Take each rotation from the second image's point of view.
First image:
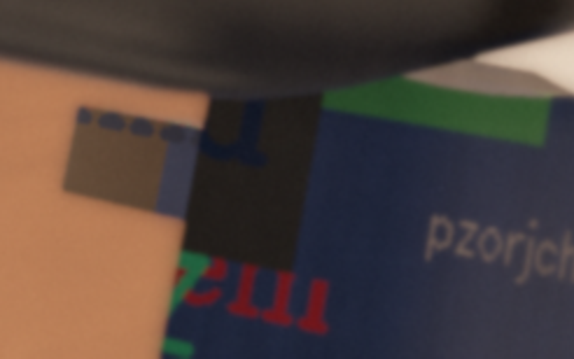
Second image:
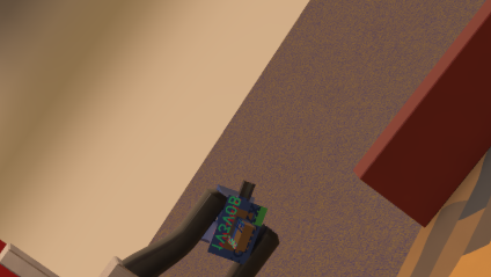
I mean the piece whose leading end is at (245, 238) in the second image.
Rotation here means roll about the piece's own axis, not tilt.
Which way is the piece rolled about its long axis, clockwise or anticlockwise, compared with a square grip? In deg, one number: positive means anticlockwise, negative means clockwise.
16

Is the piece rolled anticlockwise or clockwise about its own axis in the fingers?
Anticlockwise
